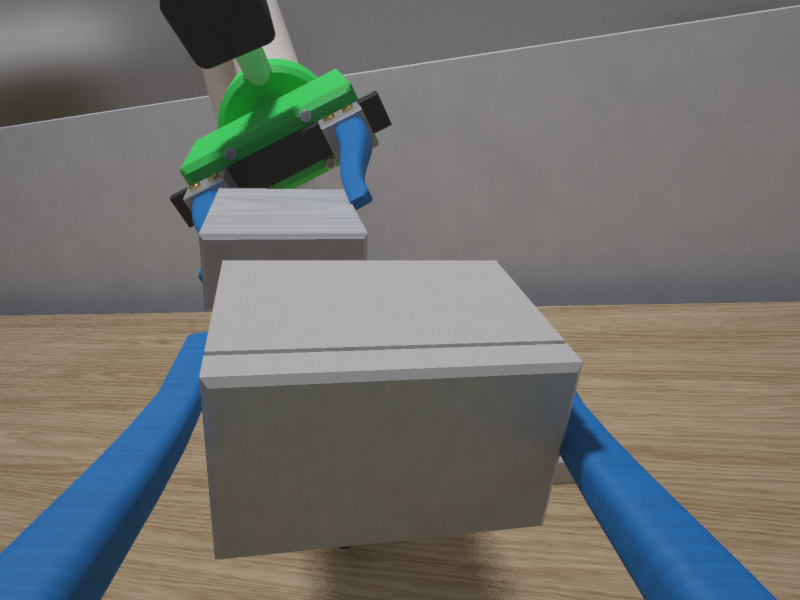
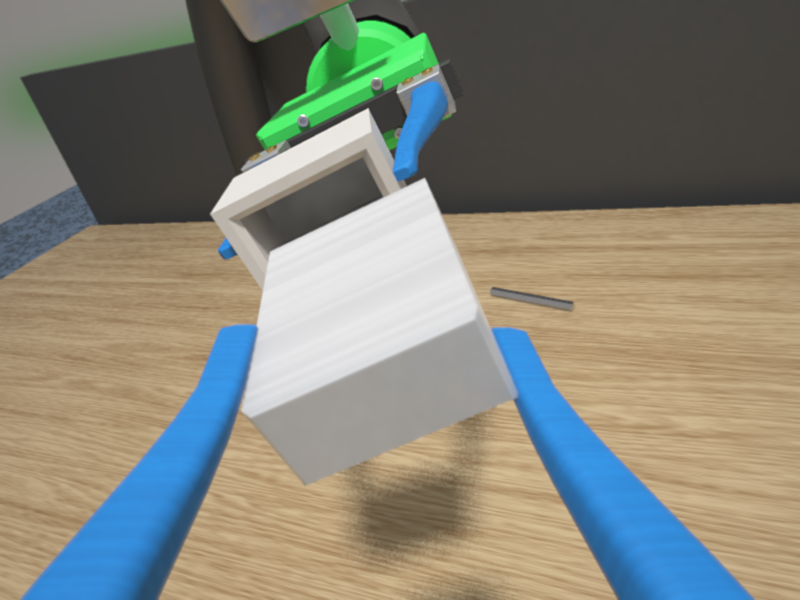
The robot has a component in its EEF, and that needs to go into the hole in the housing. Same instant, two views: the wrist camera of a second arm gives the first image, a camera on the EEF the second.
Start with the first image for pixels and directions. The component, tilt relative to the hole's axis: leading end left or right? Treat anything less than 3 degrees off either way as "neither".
neither
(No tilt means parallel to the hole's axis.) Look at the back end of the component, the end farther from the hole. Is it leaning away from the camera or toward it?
Away
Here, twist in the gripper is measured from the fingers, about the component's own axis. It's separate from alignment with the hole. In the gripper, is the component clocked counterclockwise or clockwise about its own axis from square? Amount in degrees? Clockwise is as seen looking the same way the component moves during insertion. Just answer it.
counterclockwise, 28.2 degrees
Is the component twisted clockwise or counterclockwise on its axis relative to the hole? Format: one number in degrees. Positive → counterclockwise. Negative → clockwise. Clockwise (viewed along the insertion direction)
-0.9
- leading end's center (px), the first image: (286, 274)
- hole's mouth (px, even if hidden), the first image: (362, 333)
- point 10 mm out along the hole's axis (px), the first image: (355, 308)
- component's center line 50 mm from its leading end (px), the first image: (283, 219)
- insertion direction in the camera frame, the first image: [0.20, 0.44, -0.87]
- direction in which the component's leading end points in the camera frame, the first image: [0.21, 0.37, -0.91]
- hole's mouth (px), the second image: (317, 221)
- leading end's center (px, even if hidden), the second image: (365, 247)
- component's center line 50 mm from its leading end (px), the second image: (383, 398)
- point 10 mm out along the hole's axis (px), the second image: (315, 234)
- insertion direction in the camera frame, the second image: [-0.09, -0.46, 0.89]
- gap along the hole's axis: 30 mm
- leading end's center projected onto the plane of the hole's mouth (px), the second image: (362, 204)
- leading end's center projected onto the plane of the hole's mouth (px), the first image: (289, 342)
